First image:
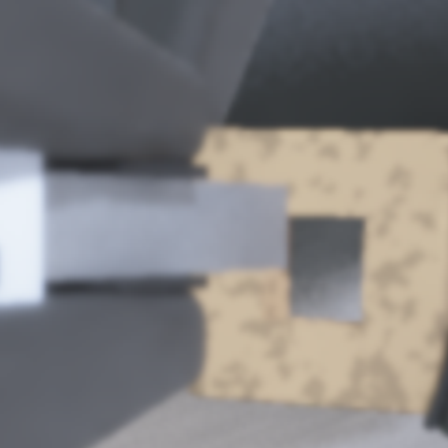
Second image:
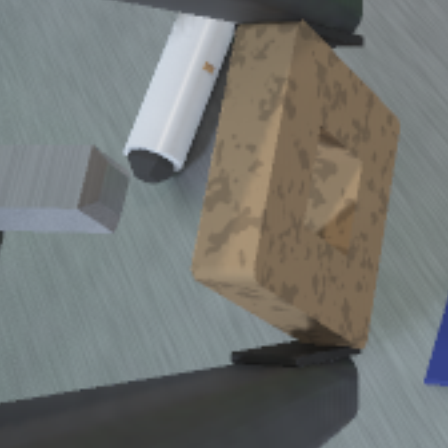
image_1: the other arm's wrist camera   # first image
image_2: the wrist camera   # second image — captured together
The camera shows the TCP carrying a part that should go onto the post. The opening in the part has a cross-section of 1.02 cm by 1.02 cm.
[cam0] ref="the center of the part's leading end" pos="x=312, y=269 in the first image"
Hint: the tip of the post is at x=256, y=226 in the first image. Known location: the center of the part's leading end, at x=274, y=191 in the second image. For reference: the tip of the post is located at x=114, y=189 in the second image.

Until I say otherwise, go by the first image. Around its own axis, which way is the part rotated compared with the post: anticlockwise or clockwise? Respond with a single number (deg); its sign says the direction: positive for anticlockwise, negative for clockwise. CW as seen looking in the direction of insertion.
2
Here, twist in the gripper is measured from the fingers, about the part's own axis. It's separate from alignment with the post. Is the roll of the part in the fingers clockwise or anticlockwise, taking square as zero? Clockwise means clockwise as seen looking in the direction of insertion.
clockwise
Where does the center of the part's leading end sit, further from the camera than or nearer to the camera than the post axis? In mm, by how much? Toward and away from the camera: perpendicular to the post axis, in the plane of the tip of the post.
further, 2 mm
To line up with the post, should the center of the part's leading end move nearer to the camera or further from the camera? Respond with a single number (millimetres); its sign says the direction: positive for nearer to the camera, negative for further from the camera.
2
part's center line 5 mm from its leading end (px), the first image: x=332, y=268
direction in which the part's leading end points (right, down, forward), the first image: [-0.43, 0.01, -0.90]
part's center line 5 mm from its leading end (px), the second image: x=318, y=192
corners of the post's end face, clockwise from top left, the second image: x=107, y=162, x=129, y=178, x=121, y=216, x=98, y=201
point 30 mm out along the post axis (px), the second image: x=377, y=192
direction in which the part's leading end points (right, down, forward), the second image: [-0.90, -0.02, 0.43]
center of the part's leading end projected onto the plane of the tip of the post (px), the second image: x=137, y=190
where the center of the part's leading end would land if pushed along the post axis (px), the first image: x=240, y=272
